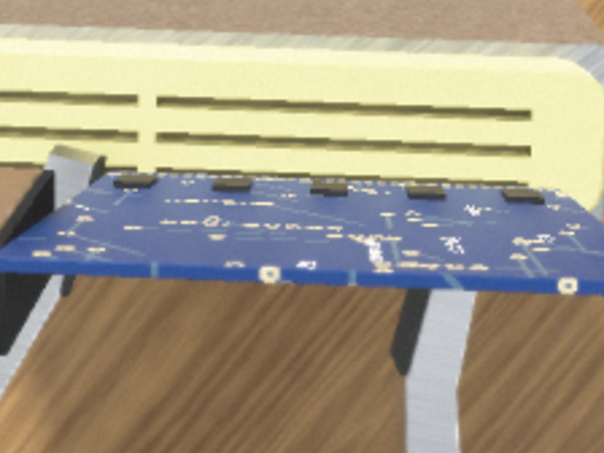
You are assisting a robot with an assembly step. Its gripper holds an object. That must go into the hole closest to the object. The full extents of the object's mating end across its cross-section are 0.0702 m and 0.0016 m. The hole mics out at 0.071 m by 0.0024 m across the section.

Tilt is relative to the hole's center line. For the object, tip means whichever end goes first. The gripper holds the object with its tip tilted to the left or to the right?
The tip is tilted to the left.
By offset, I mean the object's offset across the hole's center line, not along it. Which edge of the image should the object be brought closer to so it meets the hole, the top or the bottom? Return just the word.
bottom
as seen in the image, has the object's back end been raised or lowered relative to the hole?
it's been raised.
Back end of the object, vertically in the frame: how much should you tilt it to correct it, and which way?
4.4°, down
